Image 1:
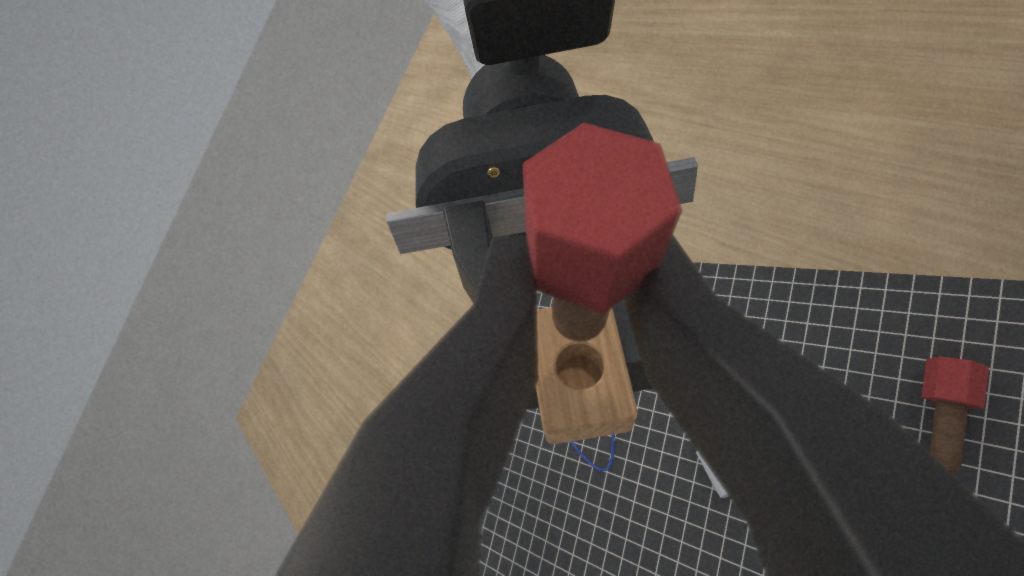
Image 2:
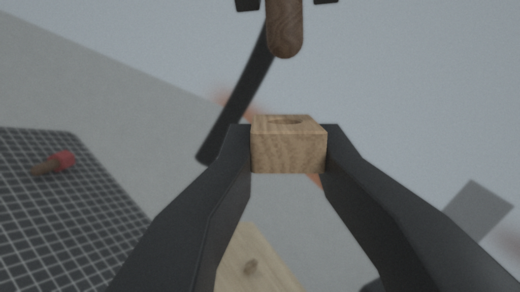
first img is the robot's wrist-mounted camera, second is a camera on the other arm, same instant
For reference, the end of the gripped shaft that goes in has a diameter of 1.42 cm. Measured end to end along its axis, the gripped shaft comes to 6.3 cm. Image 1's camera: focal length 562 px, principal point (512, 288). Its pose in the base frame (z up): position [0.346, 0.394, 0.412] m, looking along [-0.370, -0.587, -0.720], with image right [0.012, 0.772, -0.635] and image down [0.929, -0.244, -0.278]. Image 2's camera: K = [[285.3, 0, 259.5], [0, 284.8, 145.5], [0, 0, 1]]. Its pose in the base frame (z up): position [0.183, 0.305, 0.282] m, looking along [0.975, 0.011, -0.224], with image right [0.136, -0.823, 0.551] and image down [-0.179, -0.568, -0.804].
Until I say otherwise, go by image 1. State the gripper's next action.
Tilt the gripped shaft's tail end 4 deg left, pivoting on its tip. Move the gripped shaft 3 mm closer to the camera. Then slide it straight in.
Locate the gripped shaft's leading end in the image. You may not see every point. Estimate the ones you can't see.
(578, 324)
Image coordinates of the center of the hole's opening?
(579, 365)
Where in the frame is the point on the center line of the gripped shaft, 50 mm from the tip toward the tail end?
(593, 225)
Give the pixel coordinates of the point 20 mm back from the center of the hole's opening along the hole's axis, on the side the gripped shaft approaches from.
(579, 341)
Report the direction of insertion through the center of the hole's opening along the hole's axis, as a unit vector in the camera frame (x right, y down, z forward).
[0.11, 0.44, 0.89]
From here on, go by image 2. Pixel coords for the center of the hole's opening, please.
(284, 120)
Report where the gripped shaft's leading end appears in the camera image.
(285, 58)
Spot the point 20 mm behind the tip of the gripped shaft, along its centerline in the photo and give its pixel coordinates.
(283, 3)
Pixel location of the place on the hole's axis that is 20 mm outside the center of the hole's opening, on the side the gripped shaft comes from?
(285, 72)
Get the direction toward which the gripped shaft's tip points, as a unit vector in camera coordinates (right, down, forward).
[0.06, 0.97, 0.23]
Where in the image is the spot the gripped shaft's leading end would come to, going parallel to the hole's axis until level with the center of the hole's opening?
(284, 122)
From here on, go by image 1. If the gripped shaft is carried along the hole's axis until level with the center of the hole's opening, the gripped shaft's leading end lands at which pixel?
(578, 355)
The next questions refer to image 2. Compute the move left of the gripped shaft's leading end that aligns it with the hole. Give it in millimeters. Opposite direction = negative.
0
